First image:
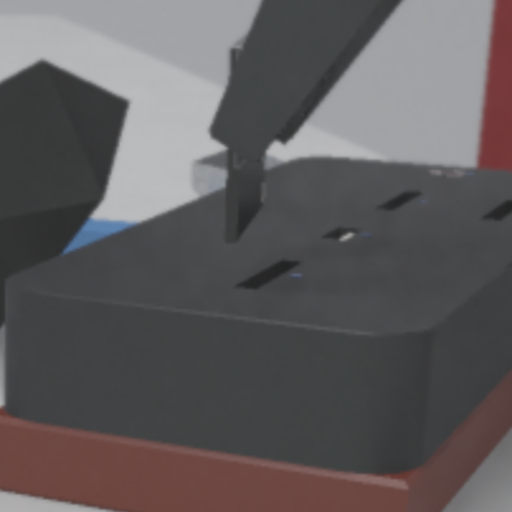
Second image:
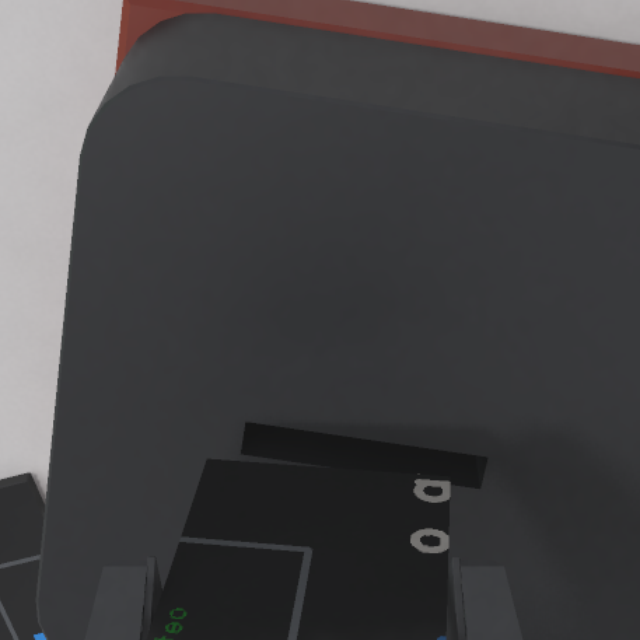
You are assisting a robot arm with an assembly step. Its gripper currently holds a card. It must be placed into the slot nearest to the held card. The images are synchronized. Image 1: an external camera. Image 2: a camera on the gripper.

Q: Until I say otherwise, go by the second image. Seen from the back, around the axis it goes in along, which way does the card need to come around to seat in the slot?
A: Clockwise
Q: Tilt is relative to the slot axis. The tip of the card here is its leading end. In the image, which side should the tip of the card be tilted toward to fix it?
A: Left
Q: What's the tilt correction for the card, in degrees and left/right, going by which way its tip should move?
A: 5° left
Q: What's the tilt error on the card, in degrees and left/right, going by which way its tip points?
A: 5° right
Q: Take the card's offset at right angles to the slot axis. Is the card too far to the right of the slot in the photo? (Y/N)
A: N
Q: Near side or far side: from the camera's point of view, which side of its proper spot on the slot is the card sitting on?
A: Near side
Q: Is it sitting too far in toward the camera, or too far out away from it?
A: Too far in toward the camera
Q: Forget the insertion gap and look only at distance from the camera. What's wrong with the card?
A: Too close to the camera.
